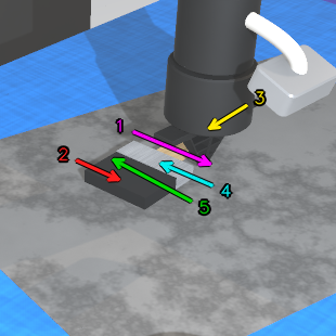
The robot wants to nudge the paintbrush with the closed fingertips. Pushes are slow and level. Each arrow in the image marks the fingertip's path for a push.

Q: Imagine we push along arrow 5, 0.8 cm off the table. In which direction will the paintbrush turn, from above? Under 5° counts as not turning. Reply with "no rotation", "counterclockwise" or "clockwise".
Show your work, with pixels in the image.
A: The push goes from (190, 200) to (113, 159).
In the image, it goes mostly left.
The center of mass is at (159, 161).
The push's line passes below the center of mass.
Pushing left, below the center of mass, turns it clockwise.
Answer: clockwise
